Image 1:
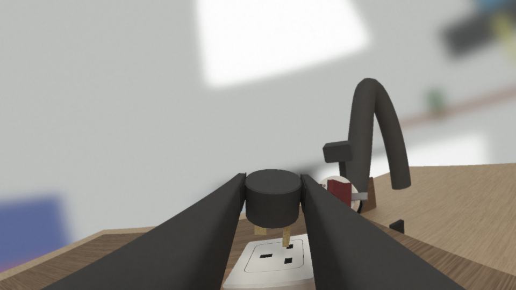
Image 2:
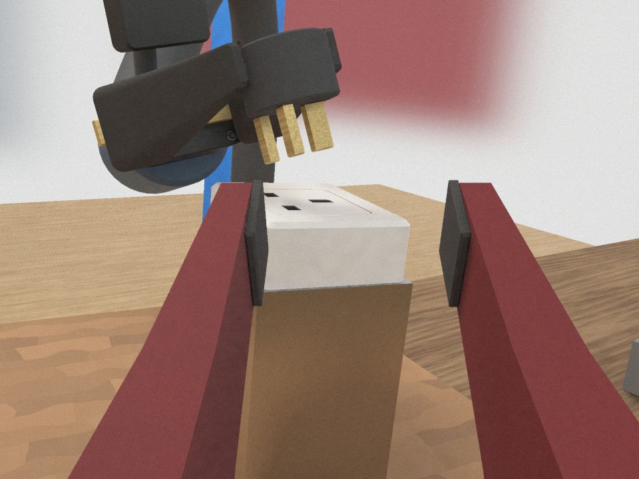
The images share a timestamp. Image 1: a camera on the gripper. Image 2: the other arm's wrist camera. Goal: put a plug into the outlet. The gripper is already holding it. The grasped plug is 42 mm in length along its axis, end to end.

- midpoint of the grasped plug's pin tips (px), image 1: (271, 233)
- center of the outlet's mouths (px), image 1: (276, 254)
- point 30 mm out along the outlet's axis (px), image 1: (268, 217)
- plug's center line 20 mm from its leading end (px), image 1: (272, 210)
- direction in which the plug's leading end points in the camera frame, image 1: [0.01, 0.97, 0.23]
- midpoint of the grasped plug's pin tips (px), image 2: (306, 154)
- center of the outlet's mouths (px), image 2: (303, 201)
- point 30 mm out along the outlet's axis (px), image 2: (310, 122)
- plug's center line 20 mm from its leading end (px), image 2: (292, 102)
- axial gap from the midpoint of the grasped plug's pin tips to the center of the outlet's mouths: 18.0 mm
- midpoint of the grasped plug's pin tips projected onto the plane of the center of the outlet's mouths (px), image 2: (302, 200)
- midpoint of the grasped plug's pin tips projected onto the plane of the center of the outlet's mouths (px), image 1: (276, 255)
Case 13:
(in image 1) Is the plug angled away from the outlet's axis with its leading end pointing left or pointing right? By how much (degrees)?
11.0° left
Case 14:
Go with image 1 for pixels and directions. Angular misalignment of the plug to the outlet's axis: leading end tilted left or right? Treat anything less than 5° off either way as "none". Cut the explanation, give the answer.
left
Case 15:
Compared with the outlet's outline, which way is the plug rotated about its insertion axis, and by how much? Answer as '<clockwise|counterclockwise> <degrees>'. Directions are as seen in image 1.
counterclockwise 4.5
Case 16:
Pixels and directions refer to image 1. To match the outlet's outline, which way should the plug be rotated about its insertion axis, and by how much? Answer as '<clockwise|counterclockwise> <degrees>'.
clockwise 4.5
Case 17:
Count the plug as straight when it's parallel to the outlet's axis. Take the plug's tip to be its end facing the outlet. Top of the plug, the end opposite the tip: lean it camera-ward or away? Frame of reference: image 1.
Away
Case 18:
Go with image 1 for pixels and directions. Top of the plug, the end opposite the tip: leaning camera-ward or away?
Camera-ward
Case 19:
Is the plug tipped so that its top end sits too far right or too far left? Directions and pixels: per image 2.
left
